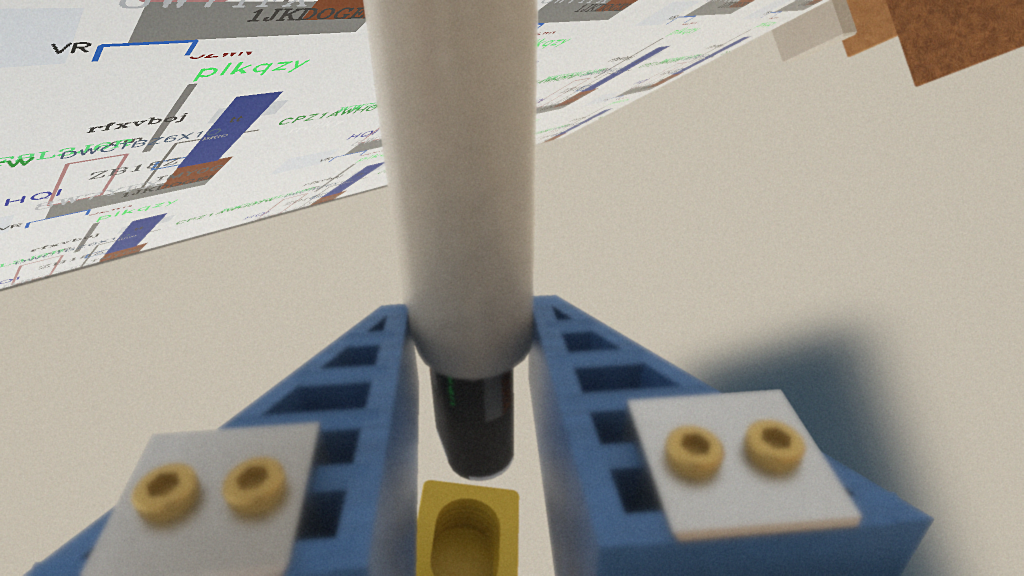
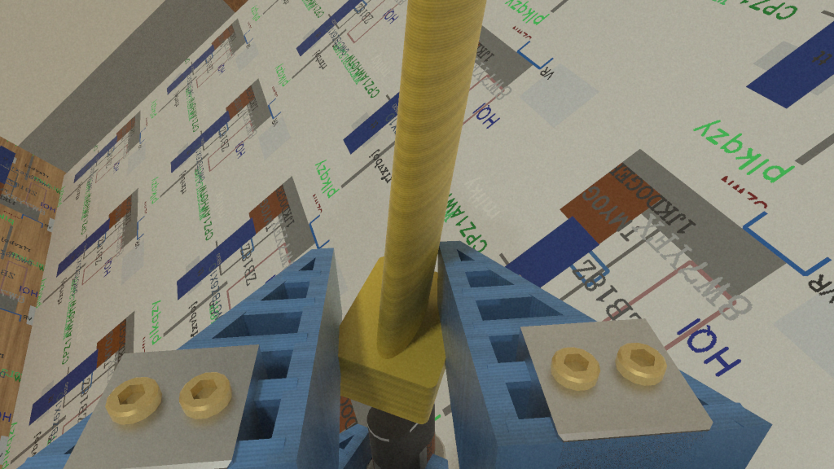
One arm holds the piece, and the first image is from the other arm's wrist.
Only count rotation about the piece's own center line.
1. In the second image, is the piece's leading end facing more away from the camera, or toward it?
away
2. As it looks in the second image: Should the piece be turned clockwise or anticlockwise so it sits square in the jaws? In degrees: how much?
anticlockwise, 23°
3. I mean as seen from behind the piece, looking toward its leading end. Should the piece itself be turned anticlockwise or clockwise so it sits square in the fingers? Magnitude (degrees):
anticlockwise, 23°
